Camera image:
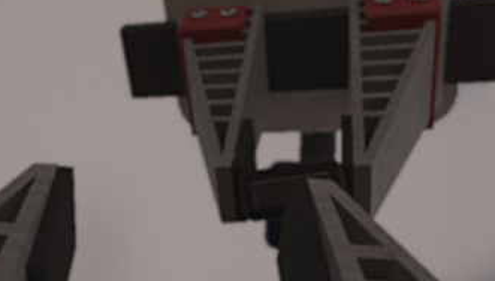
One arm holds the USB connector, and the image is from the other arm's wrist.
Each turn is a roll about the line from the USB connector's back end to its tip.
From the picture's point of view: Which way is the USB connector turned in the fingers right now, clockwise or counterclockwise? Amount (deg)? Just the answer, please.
Counterclockwise, 8°
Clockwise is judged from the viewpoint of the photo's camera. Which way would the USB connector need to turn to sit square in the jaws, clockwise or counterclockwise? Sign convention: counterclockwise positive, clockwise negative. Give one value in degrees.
-8
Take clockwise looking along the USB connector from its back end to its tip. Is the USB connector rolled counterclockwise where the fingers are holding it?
No
